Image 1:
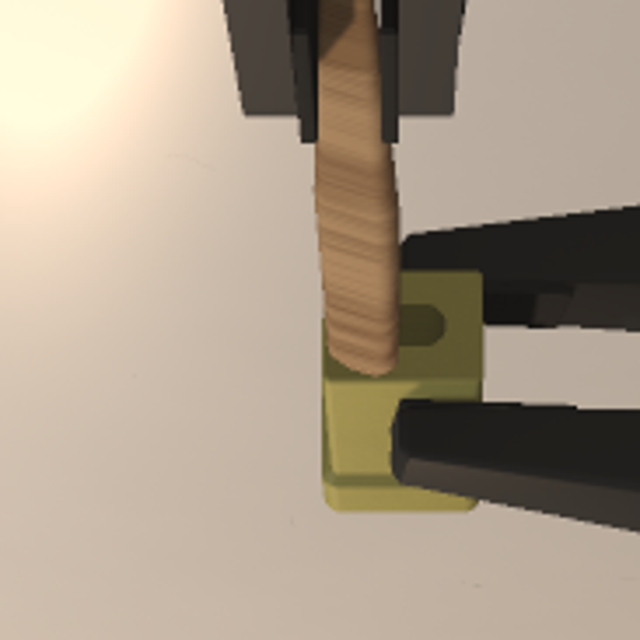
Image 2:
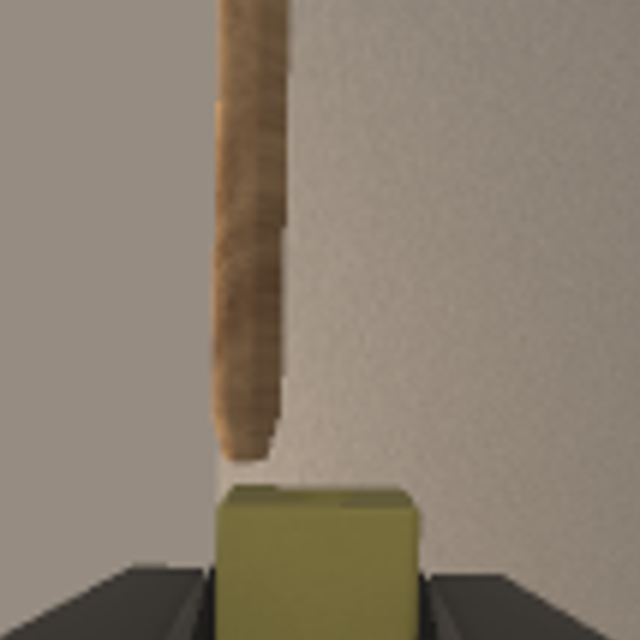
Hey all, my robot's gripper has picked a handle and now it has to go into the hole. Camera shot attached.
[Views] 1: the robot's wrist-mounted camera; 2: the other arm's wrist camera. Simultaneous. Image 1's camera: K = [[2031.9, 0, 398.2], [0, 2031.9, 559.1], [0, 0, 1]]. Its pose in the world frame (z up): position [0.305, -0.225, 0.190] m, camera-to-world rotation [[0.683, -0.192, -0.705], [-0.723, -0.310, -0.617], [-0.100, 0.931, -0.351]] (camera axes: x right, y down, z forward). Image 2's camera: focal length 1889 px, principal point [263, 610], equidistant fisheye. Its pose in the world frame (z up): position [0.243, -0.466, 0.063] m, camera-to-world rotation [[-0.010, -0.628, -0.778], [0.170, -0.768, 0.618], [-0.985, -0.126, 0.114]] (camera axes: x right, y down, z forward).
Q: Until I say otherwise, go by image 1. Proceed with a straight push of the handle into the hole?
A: Not yet. Roll the handle 19° anticlockwise, as seen from its back end. Move the handle 4.8 mm to the right and 5.7 mm further from the camera. Then guide it straight in.
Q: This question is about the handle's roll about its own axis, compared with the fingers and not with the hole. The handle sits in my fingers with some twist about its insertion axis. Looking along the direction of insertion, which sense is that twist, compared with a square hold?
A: Clockwise
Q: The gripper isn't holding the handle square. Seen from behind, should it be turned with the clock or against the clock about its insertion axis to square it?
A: It should be turned against the clock.
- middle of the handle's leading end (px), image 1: [364, 363]
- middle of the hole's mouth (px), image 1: [403, 325]
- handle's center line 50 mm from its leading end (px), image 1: [355, 176]
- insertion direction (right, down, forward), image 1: [0.00, 0.27, 0.96]
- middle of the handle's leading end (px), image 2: [245, 460]
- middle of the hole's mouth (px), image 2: [318, 496]
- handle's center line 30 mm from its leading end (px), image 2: [253, 82]
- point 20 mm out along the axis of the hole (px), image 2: [324, 234]
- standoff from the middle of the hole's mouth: 2.3 mm
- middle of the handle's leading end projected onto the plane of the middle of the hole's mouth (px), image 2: [245, 489]
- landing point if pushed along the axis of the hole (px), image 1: [364, 370]
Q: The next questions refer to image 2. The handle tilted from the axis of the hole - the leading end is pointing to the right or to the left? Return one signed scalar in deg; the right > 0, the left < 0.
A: 0
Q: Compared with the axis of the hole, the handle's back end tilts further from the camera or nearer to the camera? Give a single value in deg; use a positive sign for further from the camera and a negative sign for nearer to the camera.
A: 0
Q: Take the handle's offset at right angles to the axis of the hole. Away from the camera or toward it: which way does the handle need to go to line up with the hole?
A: toward
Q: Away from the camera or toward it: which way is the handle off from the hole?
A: away
